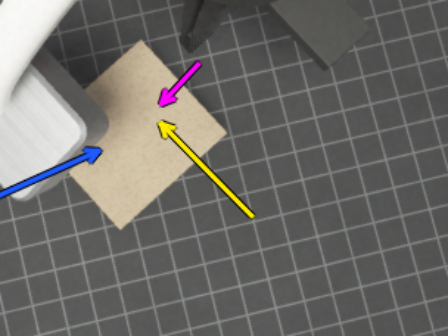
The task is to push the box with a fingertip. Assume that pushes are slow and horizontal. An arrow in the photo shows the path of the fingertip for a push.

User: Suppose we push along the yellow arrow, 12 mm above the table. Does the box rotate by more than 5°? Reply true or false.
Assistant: true
